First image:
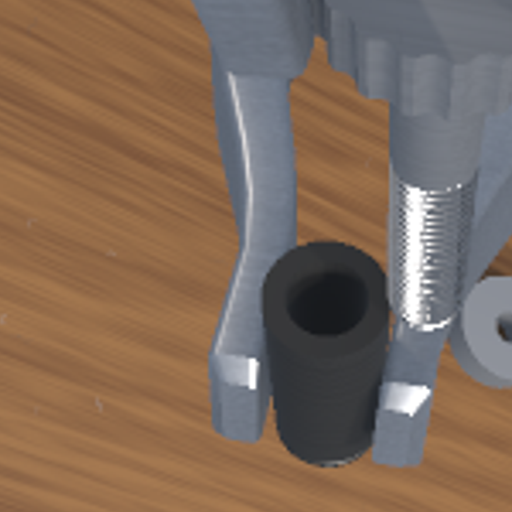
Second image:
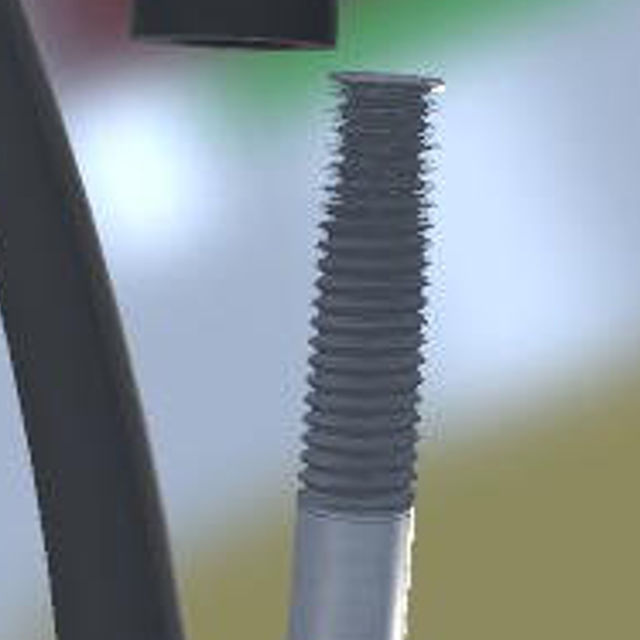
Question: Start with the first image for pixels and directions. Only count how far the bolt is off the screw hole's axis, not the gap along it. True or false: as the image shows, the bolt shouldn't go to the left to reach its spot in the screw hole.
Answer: False
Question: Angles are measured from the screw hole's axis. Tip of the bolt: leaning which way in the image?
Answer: Right
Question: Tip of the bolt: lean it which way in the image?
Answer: Left
